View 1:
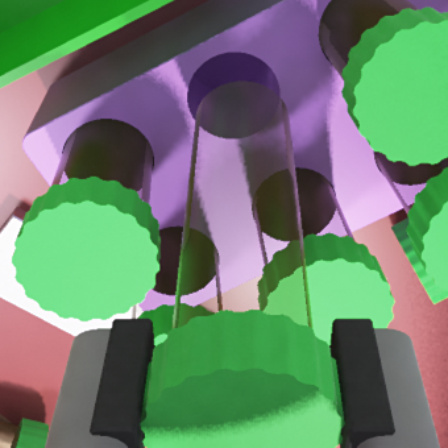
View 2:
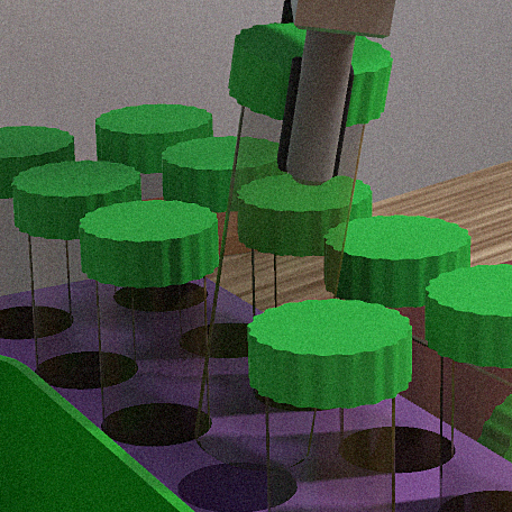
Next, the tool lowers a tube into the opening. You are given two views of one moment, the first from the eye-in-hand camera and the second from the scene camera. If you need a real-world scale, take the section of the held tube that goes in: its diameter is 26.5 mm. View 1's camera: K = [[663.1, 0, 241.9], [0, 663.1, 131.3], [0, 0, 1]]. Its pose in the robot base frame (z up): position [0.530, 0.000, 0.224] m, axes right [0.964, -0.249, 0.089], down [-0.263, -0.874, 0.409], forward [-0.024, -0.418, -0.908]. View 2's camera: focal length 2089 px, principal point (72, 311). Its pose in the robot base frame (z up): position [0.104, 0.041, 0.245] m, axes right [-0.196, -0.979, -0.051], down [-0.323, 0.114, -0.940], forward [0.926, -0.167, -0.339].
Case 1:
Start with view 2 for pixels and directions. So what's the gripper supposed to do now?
Tilt the tube's rear end 9° left and 5° away from the camera, pivoting on its tip. Move the tube 3.5 mm left and 1.7 mm toward the camera. Then guide it straight in.
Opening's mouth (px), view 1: (233, 96)
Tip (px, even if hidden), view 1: (242, 120)
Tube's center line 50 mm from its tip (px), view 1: (242, 242)
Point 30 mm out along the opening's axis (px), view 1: (243, 139)
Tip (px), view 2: (251, 444)
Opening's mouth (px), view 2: (237, 486)
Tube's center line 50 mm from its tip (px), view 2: (283, 244)
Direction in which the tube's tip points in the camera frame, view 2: [-0.10, 0.90, 0.43]
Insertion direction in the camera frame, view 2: [0.05, 0.94, 0.34]
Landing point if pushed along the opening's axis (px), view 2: (252, 483)
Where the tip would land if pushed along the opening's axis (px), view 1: (239, 107)
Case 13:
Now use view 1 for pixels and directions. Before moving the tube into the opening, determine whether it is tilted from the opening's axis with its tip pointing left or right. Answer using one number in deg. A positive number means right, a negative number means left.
7
